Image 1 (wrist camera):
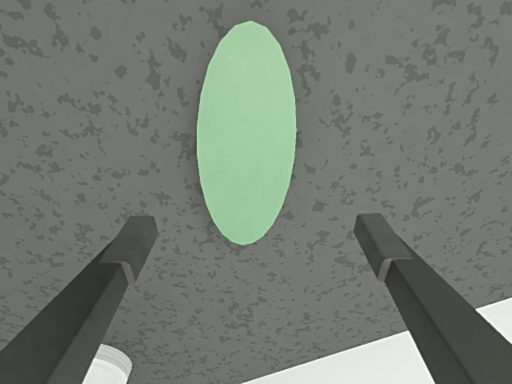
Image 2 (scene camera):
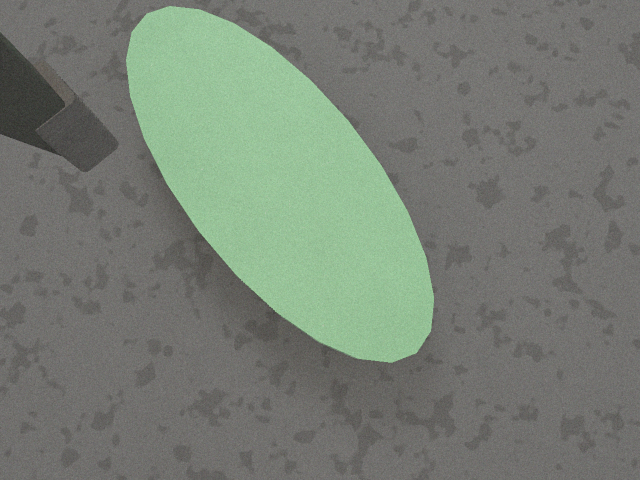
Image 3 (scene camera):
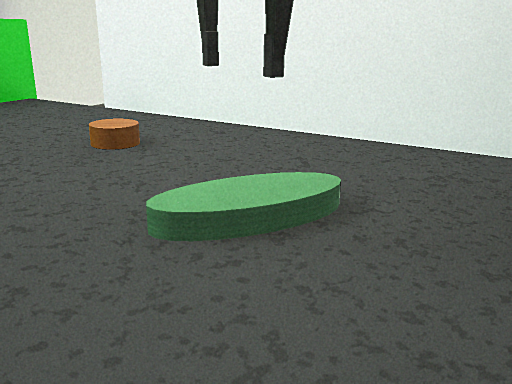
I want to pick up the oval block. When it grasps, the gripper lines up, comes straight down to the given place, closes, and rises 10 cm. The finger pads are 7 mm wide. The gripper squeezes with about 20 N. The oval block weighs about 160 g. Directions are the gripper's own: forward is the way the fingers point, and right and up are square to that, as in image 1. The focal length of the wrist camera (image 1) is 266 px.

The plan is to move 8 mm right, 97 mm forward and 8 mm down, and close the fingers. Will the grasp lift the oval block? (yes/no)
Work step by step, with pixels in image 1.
Open fingertips: (212, 152) and (320, 150)
Their height above the table: 11 mm
Way in: a finger hits the oval block at (209, 151).
Answer: no
